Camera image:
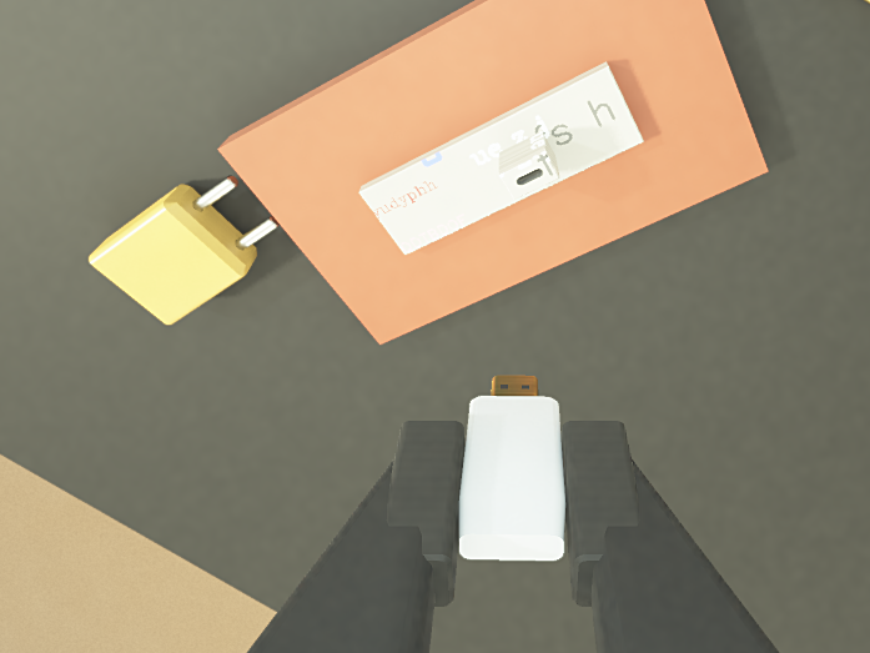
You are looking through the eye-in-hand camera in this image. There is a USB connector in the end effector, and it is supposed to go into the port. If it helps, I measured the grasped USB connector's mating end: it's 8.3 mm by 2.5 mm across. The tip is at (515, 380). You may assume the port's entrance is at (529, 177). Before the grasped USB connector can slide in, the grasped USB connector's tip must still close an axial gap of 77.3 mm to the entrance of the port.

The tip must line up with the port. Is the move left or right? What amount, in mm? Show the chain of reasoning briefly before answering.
Tip at (515, 380), port at (529, 177)
Gap along the axis ≈ 77.3 mm
Pushed straight in, it lands at (506, 182)
Its miss has a component of 23.8 px left
Scale that way ≈ 3.45 px/mm
Offset = 23.8 / 3.45 = 6.9 mm
Answer: Right, 6.9 mm
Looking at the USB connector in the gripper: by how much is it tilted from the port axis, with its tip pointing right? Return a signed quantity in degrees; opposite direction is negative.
2
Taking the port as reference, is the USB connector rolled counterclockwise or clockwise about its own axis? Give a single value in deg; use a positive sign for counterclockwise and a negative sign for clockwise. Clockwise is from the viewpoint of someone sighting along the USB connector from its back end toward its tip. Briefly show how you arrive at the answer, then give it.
Across its tip, its midline runs from (492, 379) to (537, 380)
Matched to the port, that would run from (495, 388) to (535, 371)
So it's rolled about 28° clockwise
Answer: -28
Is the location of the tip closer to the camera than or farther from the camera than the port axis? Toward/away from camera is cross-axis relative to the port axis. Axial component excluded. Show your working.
Tip at (515, 380), port at (529, 177)
Gap along the axis ≈ 77.3 mm
Pushed straight in, it lands at (506, 182)
Its miss has a component of 3.6 px farther from the camera
Scale that way ≈ 3.06 px/mm
Offset = 3.6 / 3.06 = 1.2 mm
Answer: Farther
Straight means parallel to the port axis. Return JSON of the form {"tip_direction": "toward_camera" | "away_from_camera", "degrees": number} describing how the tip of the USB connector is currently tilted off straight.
{"tip_direction": "away_from_camera", "degrees": 5}
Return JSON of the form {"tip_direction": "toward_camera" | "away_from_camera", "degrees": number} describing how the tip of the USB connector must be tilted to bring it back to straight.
{"tip_direction": "toward_camera", "degrees": 5}
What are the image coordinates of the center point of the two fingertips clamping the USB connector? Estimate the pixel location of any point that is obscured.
(513, 442)
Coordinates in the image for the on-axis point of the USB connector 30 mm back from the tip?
(511, 527)
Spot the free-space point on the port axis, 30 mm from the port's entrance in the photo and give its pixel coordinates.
(536, 232)
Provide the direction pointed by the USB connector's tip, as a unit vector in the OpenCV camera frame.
[0.02, -0.38, 0.92]
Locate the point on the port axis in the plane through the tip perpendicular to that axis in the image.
(552, 372)
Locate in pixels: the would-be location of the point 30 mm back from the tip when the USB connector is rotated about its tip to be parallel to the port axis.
(522, 540)
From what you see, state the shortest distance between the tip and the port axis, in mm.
7.0 mm
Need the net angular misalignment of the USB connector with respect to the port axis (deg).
6 degrees
